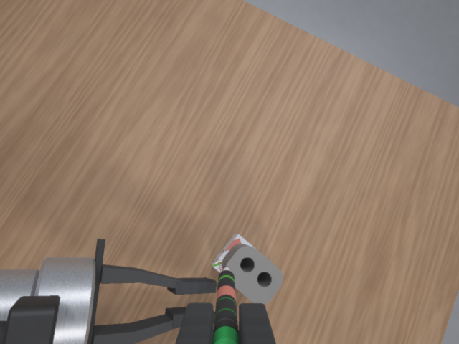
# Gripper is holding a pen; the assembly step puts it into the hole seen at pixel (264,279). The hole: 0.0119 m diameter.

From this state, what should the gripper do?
Swing the pen's back end 3° right and 10° toward the top of the picture, pivoting on its leading end. Move the pen 33.4 mm right and 13.4 mm toward the bottom of the picture. Then slide it straight in.

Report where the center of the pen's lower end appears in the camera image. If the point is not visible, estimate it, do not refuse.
(226, 266)

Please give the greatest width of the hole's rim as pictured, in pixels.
15

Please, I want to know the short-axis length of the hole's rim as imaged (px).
14

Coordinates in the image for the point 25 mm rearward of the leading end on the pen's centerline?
(226, 278)

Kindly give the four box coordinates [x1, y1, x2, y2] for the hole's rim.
[257, 271, 271, 286]

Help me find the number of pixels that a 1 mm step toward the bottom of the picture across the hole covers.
1.3

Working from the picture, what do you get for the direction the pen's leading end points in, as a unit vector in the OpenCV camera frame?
[-0.01, 0.02, 1.00]

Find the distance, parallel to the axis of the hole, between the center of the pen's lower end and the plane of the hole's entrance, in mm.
Can't tell exactly from nearly end-on: about 23 to 50 mm. A side view would help.

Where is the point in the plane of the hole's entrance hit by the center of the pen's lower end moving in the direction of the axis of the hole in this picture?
(224, 262)
